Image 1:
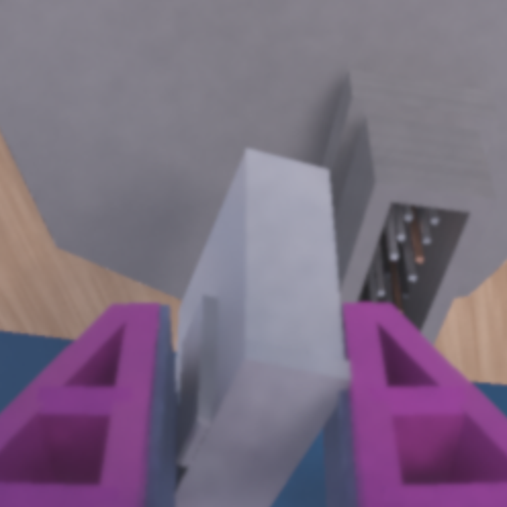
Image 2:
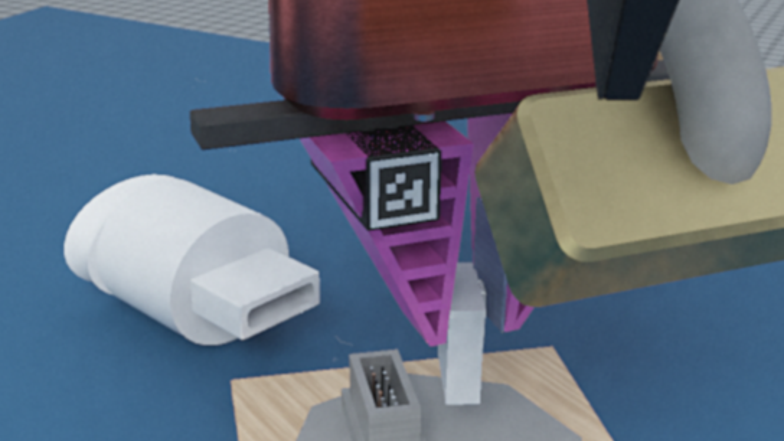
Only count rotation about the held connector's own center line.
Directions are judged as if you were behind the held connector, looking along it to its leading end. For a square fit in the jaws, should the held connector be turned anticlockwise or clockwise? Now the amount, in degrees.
Anticlockwise, 18°
